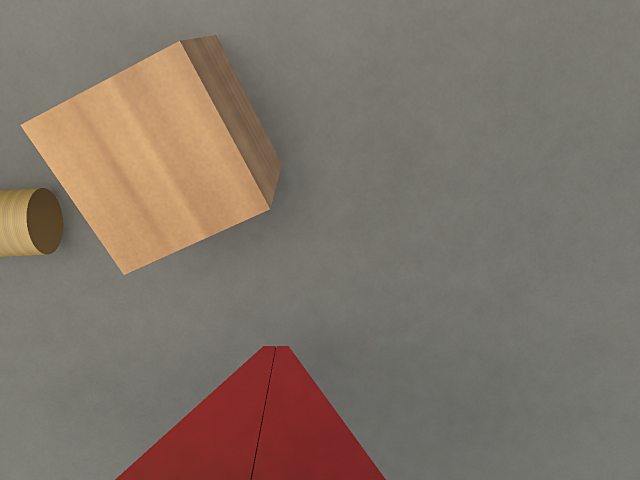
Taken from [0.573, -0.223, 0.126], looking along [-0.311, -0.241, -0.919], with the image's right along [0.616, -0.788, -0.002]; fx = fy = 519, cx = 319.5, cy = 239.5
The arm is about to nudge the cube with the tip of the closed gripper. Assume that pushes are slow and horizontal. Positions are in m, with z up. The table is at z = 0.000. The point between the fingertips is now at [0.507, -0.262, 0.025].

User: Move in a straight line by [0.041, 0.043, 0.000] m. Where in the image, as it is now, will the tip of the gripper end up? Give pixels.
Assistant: [222, 111]

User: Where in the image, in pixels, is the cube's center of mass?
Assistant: [172, 147]

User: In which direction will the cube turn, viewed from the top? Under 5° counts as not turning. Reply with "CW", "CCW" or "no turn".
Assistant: CCW
